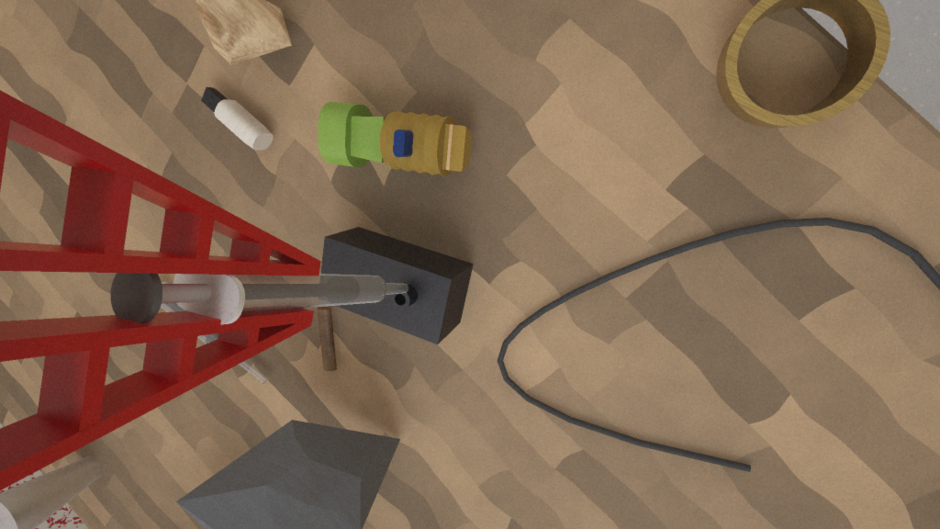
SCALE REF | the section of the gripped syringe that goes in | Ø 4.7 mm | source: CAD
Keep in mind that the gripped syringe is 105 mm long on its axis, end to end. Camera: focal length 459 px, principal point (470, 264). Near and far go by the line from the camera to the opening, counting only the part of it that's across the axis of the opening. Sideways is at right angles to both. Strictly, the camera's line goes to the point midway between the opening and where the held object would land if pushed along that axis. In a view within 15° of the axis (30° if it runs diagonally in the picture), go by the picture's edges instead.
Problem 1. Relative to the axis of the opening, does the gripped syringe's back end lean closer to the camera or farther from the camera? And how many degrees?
closer, 9°
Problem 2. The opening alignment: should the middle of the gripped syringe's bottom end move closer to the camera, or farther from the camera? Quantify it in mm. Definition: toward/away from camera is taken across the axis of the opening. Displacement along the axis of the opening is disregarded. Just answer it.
farther, 7.9 mm
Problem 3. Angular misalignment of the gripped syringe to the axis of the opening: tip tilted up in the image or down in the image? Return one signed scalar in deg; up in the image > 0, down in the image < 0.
-13
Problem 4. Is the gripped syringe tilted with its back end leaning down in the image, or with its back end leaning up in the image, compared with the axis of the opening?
up
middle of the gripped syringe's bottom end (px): (404, 288)
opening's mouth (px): (400, 299)
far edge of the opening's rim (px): (395, 302)
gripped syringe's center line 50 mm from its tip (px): (324, 290)
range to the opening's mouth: 19.2 cm
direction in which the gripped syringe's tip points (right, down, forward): [0.33, 0.04, 0.94]
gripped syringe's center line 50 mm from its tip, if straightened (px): (324, 336)
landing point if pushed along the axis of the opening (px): (410, 284)
